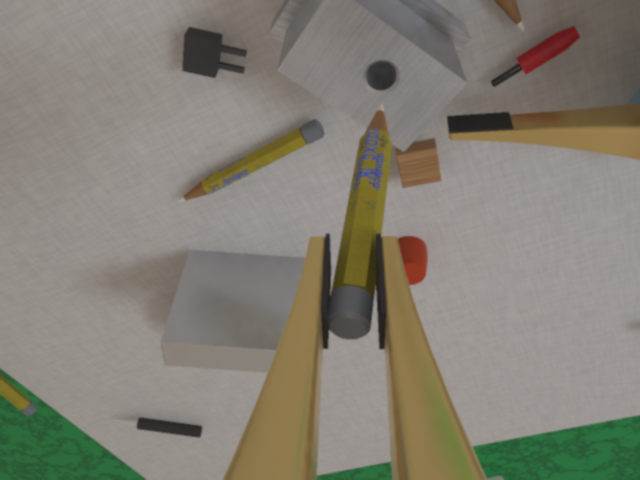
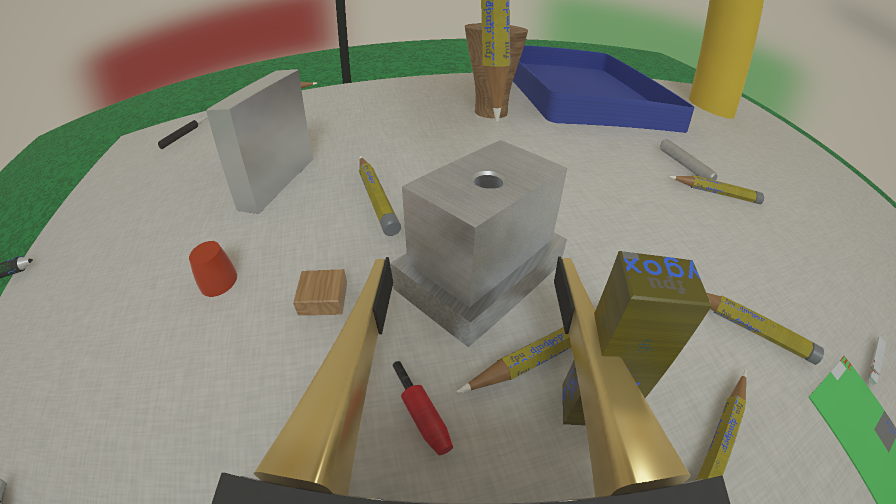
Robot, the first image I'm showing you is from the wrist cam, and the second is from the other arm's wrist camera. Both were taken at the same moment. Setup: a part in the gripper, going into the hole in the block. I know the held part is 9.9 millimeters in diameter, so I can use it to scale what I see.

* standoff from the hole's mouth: 24 mm
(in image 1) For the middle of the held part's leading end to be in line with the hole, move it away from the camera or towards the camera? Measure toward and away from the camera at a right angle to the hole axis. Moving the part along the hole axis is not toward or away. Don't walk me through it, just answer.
away
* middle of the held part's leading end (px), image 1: (381, 105)
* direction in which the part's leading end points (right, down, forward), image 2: [0.04, 0.82, 0.57]
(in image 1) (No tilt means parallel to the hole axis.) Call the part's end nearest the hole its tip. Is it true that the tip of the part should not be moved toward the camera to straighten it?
Yes
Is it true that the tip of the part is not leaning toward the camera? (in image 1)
No
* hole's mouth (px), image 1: (381, 77)
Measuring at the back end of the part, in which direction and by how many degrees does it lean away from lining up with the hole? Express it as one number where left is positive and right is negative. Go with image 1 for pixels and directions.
+7°
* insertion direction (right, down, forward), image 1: [0.04, -0.65, 0.76]
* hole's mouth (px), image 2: (488, 179)
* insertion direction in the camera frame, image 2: [-0.01, 0.74, 0.67]
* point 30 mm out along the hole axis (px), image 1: (385, 118)
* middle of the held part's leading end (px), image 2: (497, 121)
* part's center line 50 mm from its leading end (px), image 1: (365, 207)
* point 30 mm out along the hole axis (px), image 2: (494, 104)
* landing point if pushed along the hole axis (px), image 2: (492, 178)
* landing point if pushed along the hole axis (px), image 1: (378, 74)
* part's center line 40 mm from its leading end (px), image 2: (495, 6)
